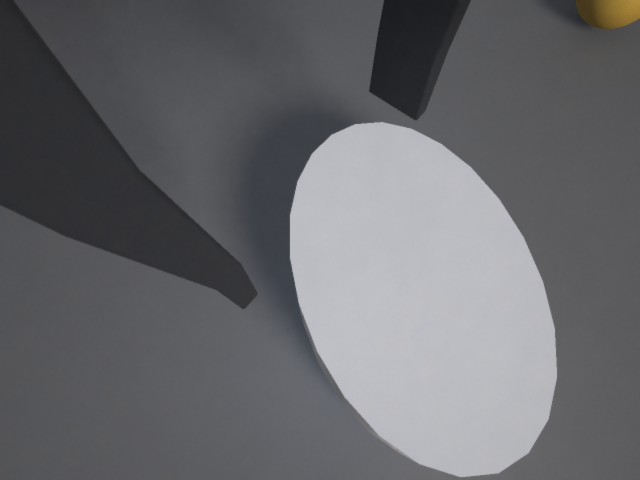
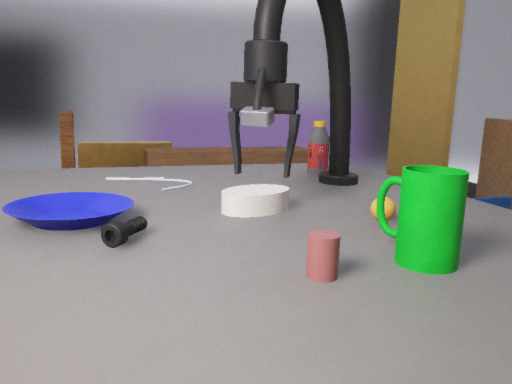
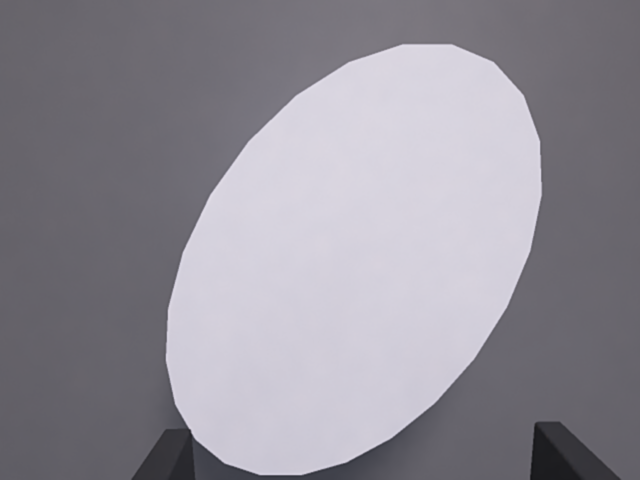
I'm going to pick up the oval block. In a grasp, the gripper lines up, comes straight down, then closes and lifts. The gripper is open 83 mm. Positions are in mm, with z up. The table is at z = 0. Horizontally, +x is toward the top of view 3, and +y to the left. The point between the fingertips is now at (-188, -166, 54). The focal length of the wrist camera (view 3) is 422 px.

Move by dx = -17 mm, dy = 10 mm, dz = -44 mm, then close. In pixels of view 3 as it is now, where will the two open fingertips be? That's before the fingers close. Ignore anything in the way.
(203, 421) and (435, 417)

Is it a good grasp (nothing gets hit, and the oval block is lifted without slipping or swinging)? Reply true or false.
false

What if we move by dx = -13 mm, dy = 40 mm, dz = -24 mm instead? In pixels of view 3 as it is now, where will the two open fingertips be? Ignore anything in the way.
(87, 450) and (357, 444)

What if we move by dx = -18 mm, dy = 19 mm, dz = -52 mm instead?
(186, 413) and (407, 408)

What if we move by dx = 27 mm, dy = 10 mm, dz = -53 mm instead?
(204, 296) and (436, 292)

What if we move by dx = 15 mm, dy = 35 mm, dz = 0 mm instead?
(44, 411) and (392, 405)
